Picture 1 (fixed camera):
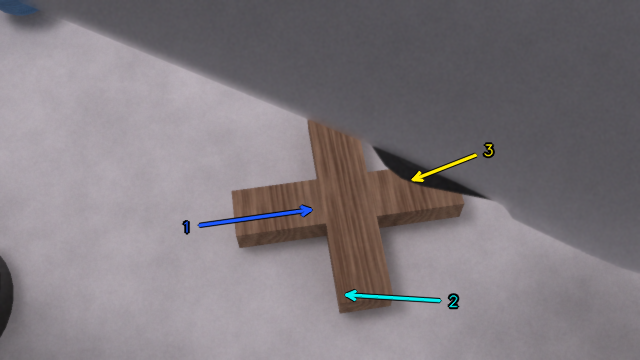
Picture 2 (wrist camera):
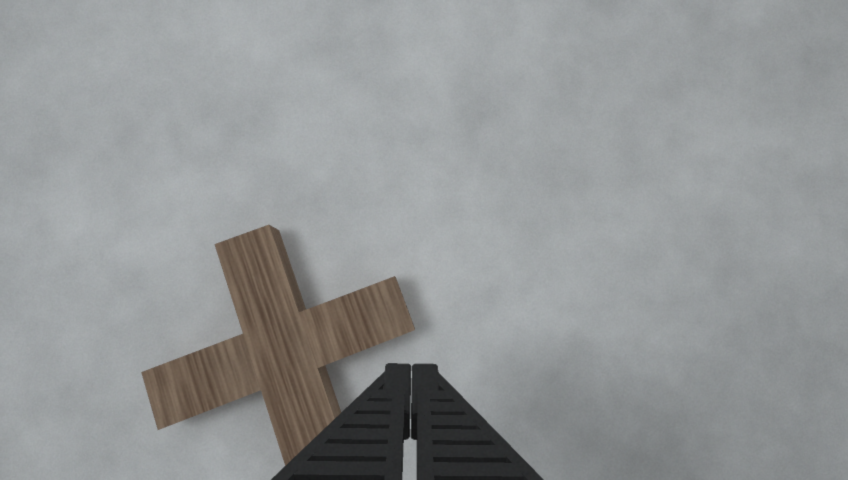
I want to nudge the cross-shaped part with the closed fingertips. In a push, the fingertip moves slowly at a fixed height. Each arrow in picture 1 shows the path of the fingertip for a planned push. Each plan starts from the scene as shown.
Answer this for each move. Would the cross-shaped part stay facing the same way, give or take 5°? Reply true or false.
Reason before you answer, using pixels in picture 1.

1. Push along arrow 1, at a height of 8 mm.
Center of mass: [346, 203]
Path: [199, 225] to [310, 209]
The line of the push goes through the center of mass.
That leaves almost no lever to turn it.
Answer: true

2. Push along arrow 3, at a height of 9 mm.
Center of mass: [346, 203]
Path: [475, 155] to [413, 179]
Looking along the push, its line passes 1 mm left of the center of mass.
That leaves almost no lever to turn it.
Answer: true
